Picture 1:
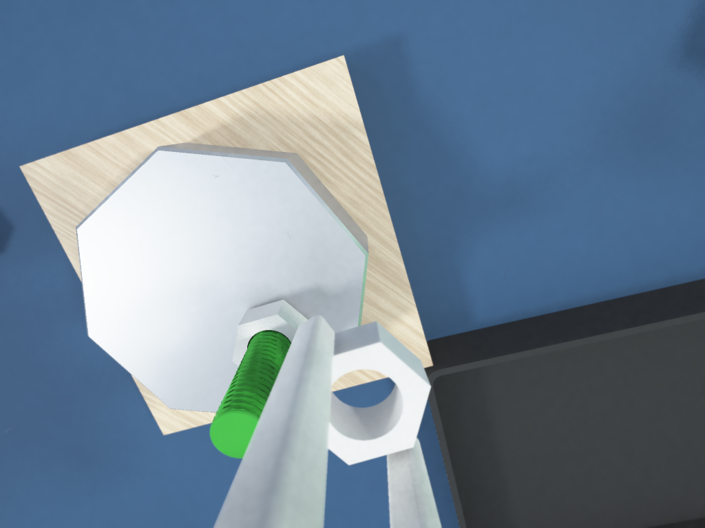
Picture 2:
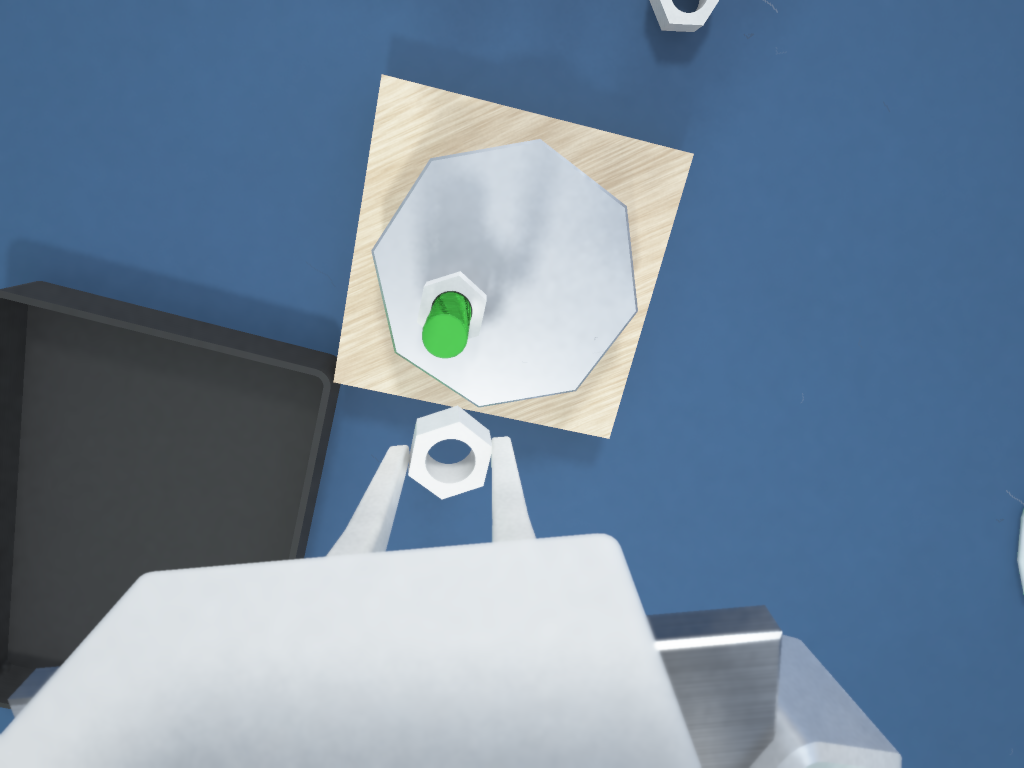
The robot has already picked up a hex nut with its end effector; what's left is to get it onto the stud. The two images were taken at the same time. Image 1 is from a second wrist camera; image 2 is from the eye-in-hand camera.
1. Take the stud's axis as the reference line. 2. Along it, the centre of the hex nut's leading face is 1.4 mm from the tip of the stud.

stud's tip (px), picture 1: (238, 436)
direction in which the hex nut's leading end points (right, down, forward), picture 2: [-0.12, -0.37, 0.92]
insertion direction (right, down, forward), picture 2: [-0.03, -0.30, 0.95]
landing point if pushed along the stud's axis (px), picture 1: (362, 372)
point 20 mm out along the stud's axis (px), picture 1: (204, 525)
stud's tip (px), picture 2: (444, 336)
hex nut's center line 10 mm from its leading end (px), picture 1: (364, 404)
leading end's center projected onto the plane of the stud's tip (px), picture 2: (449, 440)
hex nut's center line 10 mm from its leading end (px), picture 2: (450, 461)
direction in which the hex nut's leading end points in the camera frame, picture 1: [-0.01, -0.21, 0.98]
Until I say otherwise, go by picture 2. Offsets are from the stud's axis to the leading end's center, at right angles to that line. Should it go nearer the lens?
Yes
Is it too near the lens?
No
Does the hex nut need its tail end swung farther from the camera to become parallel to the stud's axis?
no
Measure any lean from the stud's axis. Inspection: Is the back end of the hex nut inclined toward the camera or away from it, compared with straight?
The back end is inclined 3.1° away from the camera.
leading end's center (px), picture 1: (362, 376)
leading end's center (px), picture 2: (449, 442)
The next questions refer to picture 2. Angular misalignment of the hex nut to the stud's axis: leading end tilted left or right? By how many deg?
left, 5.8 degrees
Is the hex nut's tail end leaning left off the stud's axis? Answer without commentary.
no
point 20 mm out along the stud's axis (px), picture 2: (438, 357)
